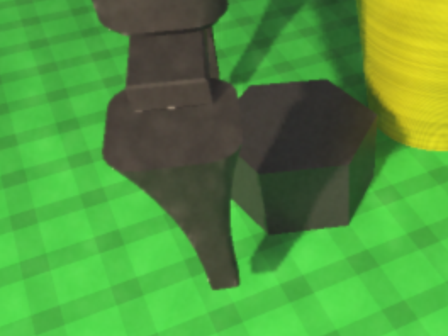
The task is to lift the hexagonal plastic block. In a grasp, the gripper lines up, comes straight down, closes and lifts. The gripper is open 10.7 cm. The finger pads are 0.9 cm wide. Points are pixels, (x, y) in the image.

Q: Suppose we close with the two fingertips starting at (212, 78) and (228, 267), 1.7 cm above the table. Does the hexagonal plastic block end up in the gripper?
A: No.
